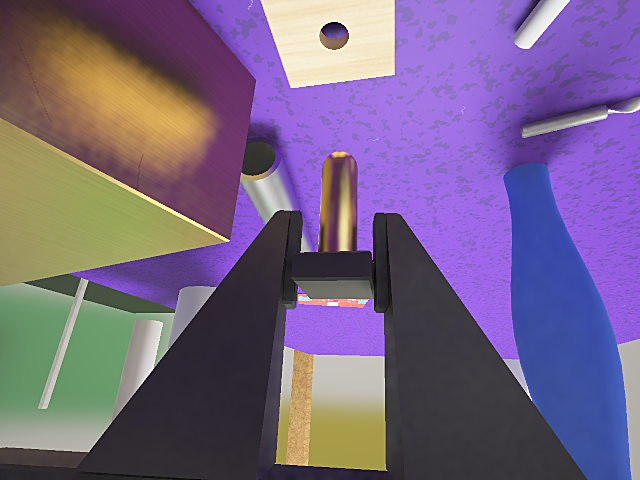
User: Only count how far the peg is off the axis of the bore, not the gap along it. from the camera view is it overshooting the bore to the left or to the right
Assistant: to the right
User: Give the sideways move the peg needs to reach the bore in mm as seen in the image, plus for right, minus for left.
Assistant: -2.6 mm
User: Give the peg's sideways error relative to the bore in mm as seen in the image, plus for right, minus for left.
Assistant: +2.6 mm
